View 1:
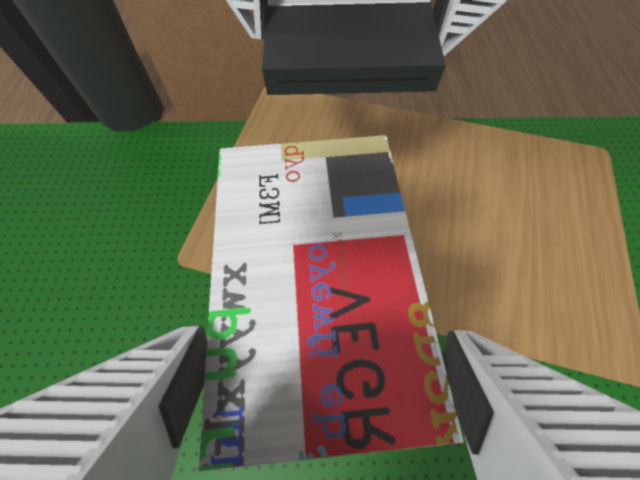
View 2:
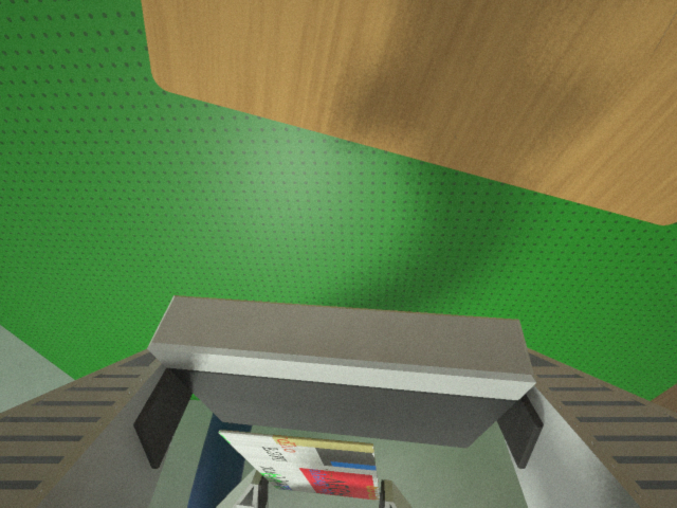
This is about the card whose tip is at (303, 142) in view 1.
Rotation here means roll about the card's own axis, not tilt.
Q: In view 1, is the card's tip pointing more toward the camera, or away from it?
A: away
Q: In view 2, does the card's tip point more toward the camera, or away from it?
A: toward
